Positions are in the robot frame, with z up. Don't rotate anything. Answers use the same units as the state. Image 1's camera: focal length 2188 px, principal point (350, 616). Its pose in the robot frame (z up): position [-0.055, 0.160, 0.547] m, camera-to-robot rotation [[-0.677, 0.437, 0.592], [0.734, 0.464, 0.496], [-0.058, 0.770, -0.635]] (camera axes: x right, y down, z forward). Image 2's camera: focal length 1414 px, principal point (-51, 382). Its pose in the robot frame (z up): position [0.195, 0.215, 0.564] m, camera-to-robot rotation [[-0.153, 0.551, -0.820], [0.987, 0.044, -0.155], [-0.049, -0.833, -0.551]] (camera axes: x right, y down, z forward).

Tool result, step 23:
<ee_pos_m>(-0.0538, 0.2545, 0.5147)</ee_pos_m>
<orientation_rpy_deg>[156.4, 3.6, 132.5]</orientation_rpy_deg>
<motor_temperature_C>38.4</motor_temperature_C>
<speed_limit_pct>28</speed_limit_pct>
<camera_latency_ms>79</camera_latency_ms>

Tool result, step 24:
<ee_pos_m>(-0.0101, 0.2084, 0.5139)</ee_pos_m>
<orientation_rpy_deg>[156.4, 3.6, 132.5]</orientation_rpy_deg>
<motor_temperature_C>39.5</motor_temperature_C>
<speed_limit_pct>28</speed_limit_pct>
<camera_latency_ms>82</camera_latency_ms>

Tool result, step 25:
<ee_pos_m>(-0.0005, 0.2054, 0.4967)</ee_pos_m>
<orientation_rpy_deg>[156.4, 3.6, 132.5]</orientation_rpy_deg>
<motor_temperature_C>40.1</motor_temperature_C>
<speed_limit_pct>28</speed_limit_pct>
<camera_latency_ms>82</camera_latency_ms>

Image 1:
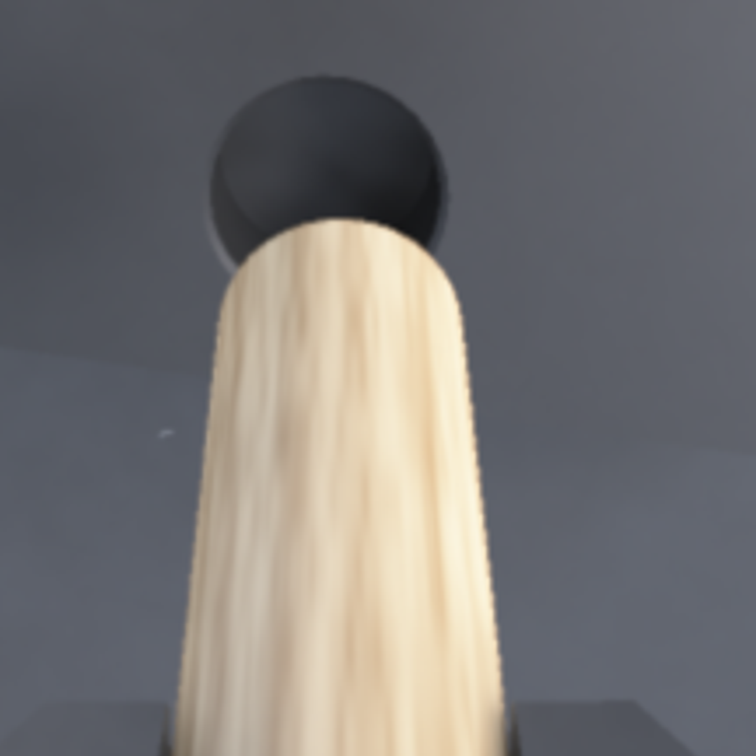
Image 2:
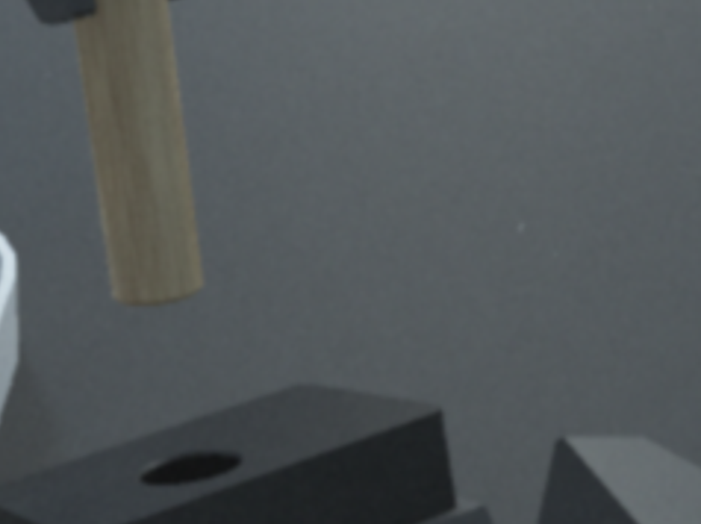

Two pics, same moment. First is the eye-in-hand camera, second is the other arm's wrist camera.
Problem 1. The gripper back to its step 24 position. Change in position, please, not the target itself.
(-0.0096, 0.0030, 0.0172)

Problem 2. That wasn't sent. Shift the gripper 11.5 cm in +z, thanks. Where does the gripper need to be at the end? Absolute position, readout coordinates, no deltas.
(-0.0005, 0.2054, 0.6117)
